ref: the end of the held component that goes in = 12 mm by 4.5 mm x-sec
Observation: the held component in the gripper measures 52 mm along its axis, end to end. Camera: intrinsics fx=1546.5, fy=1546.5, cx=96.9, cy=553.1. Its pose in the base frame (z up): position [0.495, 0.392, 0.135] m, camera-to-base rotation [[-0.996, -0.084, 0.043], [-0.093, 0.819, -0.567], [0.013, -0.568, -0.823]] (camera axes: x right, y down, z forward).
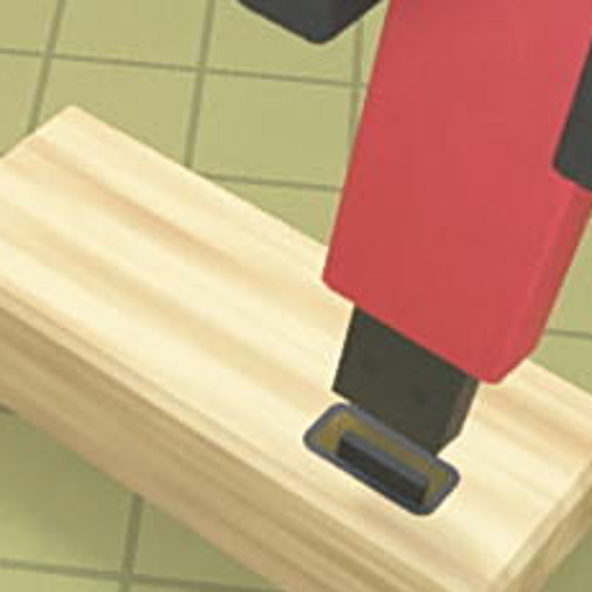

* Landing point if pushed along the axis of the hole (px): [382, 458]
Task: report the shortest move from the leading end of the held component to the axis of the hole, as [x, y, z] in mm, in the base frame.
[0.2, 0.0, 0.0]
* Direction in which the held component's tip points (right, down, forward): [-0.08, 0.62, 0.78]
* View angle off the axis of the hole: 40 degrees
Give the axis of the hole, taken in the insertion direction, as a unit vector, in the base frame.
[0.00, 0.00, -1.00]
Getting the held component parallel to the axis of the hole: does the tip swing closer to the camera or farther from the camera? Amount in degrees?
5 degrees farther
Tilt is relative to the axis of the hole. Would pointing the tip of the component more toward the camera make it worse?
Yes
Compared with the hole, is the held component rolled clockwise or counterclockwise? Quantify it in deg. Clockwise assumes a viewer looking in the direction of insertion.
2 degrees clockwise
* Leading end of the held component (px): [394, 412]
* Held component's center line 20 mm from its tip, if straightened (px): [436, 256]
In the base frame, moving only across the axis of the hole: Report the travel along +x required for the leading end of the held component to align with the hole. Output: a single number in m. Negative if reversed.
+0.0002
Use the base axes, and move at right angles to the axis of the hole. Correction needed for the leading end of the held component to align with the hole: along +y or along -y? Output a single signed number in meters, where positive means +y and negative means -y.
0.0000
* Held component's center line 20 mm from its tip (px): [449, 244]
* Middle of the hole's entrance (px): [380, 458]
